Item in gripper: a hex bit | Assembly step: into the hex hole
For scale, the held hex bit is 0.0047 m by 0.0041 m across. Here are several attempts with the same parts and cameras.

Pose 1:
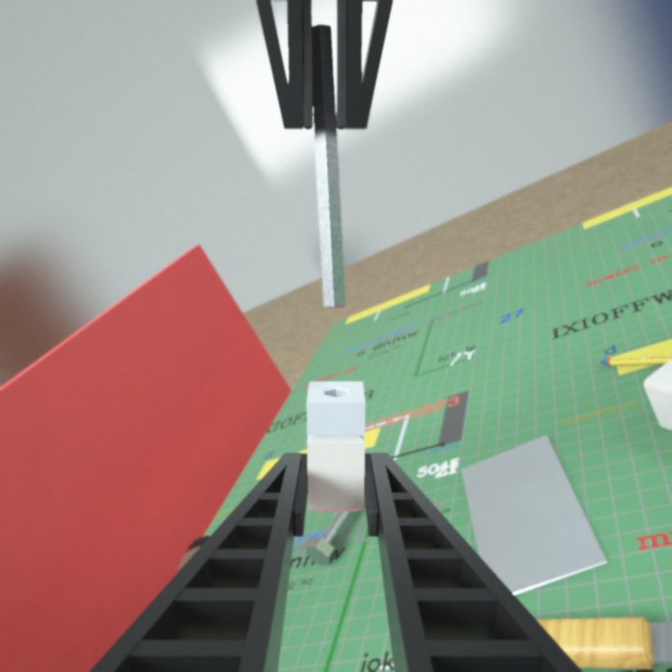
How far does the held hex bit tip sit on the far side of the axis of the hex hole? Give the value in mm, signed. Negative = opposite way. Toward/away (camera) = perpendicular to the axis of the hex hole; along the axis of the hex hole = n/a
1.9
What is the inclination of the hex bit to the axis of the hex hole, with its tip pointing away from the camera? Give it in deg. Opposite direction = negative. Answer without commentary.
-7
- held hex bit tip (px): (335, 306)
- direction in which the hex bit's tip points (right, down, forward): [0.05, 0.99, 0.15]

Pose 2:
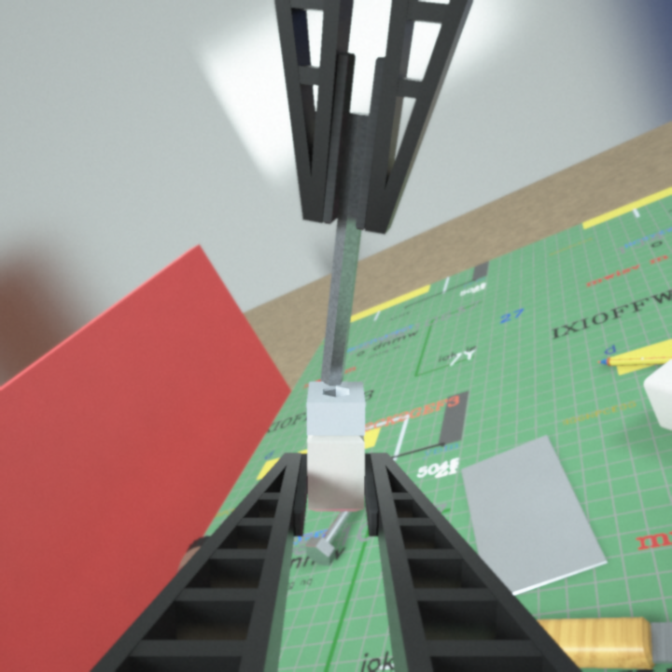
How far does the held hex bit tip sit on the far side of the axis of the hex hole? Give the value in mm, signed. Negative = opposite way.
1.4
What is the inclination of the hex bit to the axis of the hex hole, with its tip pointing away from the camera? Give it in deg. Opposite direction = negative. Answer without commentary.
10
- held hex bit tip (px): (331, 381)
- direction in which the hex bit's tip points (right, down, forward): [-0.10, 0.89, 0.44]

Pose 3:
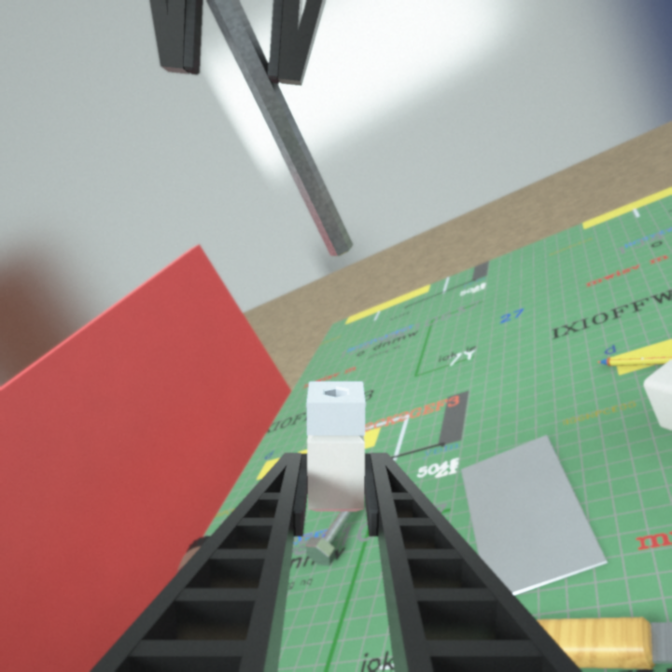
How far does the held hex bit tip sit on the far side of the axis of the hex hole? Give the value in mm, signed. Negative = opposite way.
0.2
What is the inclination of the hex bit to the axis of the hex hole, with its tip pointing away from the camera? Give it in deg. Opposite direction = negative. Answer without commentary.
11
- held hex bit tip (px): (342, 251)
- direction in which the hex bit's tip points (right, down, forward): [0.42, 0.81, 0.41]

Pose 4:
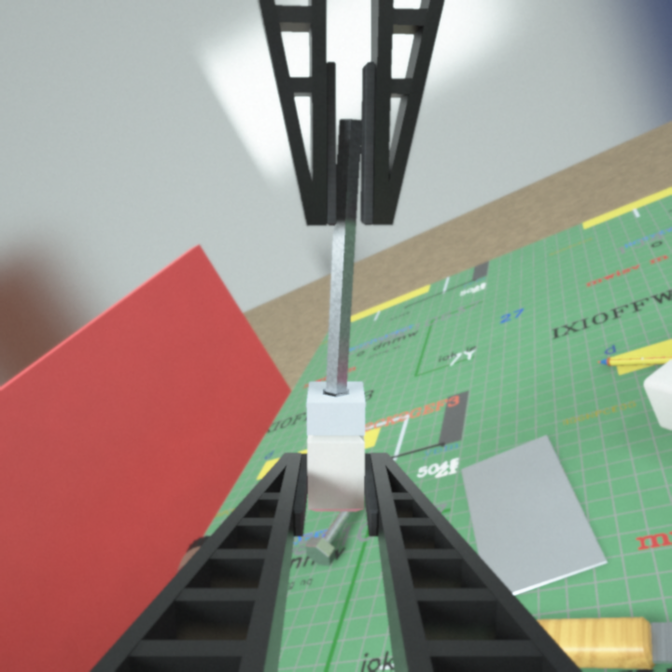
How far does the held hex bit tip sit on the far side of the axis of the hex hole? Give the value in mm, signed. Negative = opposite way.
-0.2
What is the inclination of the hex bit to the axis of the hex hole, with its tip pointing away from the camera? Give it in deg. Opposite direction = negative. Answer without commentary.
0
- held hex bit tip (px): (336, 390)
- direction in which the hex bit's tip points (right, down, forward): [-0.05, 0.96, 0.27]

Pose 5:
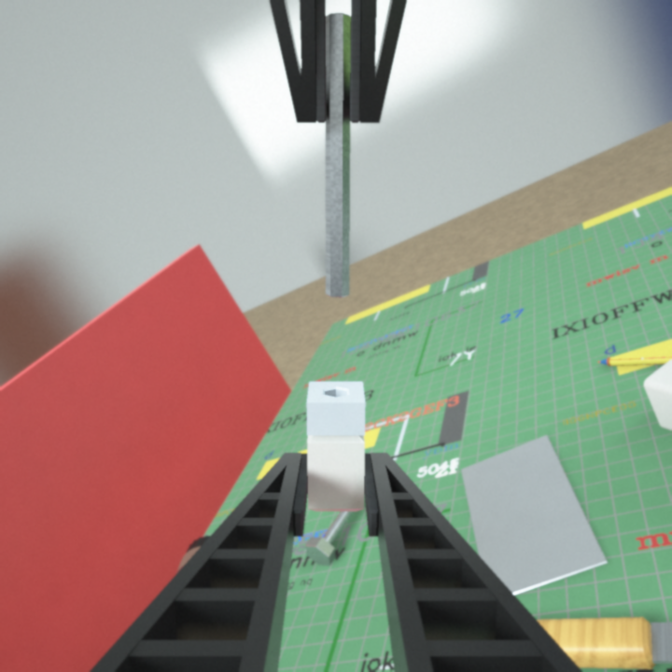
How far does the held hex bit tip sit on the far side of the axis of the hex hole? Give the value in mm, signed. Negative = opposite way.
6.1
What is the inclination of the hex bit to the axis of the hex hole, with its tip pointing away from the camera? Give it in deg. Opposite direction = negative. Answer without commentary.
0
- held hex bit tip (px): (337, 295)
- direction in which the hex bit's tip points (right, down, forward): [0.00, 0.96, 0.27]

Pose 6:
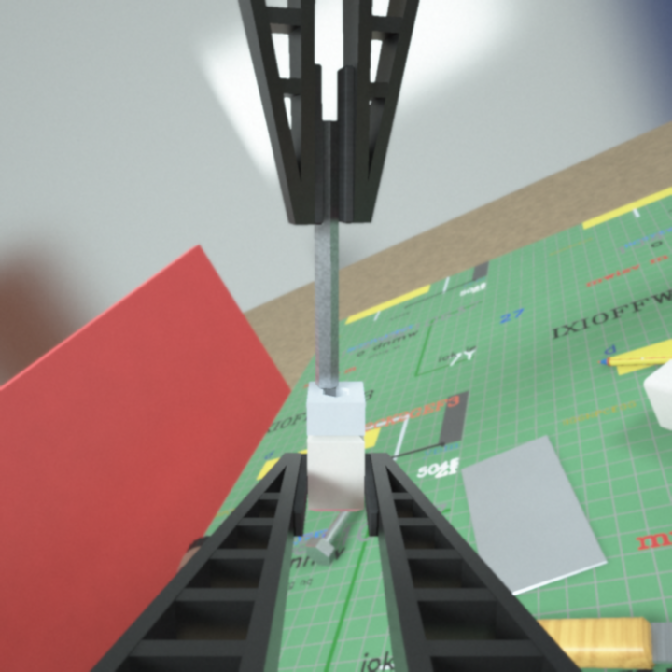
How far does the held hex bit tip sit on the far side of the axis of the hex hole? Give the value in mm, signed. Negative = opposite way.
2.7
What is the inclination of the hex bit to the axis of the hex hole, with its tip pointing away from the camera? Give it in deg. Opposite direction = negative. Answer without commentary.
0
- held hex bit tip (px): (327, 386)
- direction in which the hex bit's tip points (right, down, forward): [0.00, 0.96, 0.27]

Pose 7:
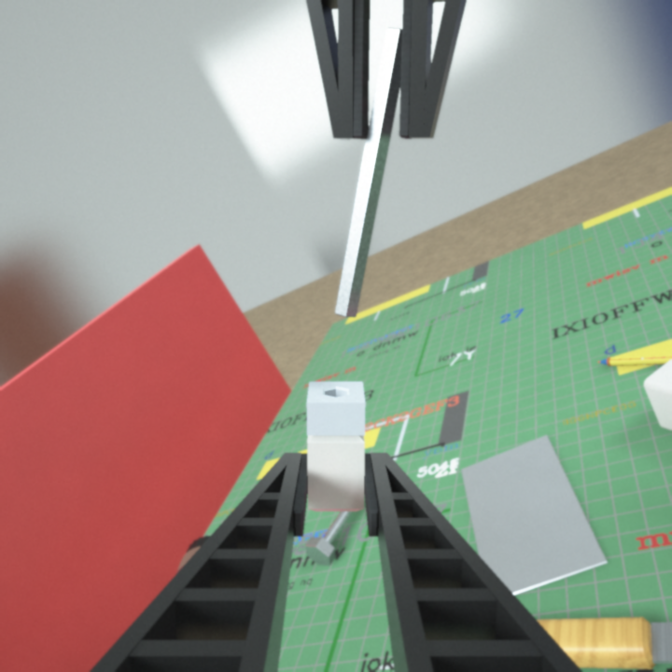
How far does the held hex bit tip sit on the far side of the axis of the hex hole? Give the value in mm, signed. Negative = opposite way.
1.2
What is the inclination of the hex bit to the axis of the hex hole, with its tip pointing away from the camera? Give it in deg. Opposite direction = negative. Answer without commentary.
0
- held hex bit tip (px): (345, 314)
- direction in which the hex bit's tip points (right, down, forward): [-0.17, 0.95, 0.27]

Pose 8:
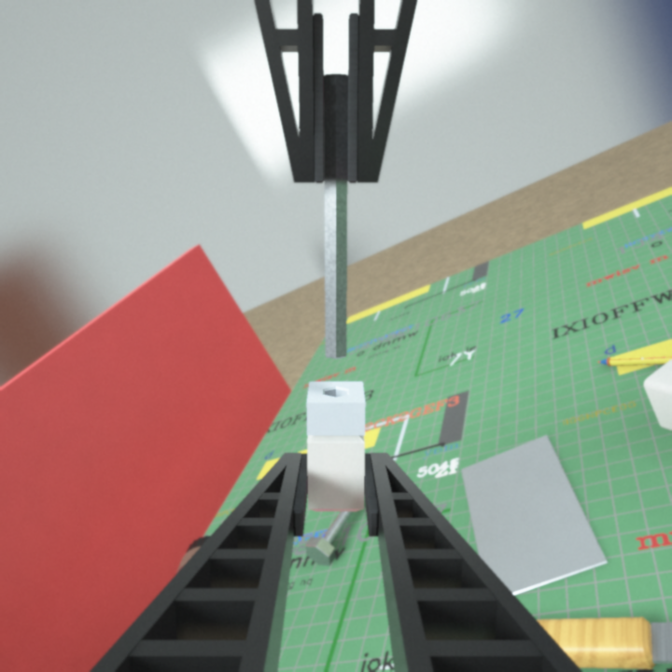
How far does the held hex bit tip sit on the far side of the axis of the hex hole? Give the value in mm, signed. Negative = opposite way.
0.0
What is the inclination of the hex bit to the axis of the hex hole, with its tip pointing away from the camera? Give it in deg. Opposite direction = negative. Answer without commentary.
0
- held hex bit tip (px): (336, 355)
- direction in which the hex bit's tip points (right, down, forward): [0.00, 0.96, 0.27]
